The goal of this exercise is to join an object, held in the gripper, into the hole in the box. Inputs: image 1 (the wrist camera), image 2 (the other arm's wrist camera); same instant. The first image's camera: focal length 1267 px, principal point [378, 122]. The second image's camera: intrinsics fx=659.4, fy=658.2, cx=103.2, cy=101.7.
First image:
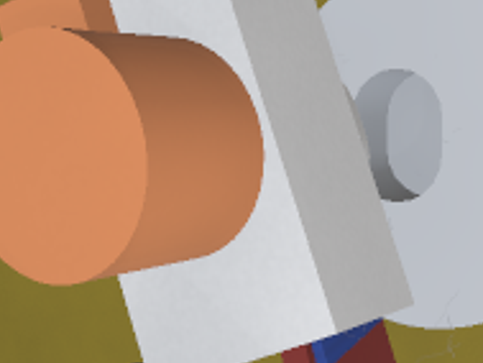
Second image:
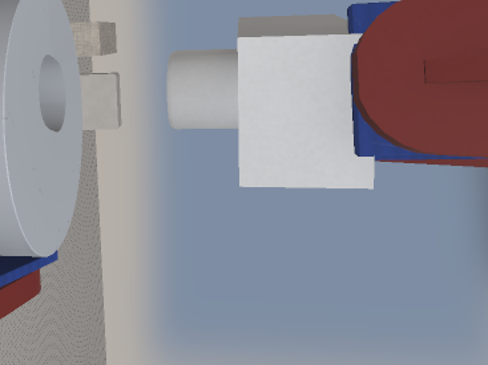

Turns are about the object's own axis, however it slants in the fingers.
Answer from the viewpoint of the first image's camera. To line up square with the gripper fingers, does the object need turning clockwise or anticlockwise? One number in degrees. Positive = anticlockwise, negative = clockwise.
-17

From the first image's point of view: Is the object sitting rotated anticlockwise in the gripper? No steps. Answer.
Yes

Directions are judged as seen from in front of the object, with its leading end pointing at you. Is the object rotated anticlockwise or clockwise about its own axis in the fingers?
Clockwise

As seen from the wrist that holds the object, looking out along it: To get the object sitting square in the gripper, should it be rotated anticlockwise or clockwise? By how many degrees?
17° clockwise
